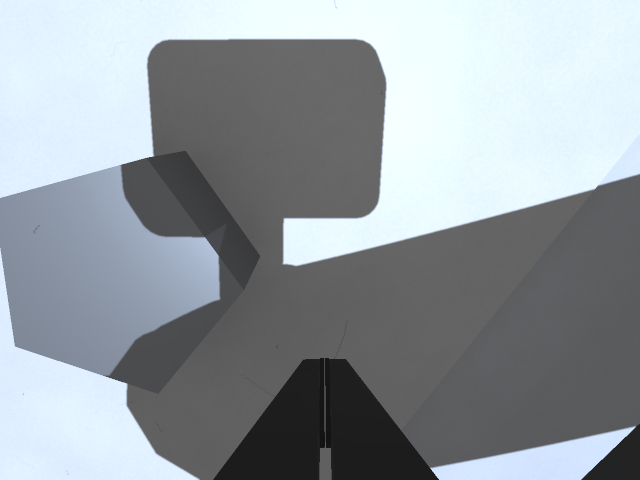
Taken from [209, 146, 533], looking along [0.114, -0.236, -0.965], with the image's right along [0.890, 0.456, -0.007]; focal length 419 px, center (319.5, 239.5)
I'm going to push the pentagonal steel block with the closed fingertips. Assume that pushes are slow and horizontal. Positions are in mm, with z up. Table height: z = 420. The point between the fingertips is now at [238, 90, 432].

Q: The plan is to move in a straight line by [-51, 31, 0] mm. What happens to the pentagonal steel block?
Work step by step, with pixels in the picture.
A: The push goes from [324, 365] to [195, 176].
In the picture, it goes mostly up.
The center of mass is at [136, 264].
The push's line passes right of the center of mass.
Pushing up, right of the center of mass, turns it counterclockwise.
Answer: It slides, and turns counterclockwise by about 50° (seen from above).
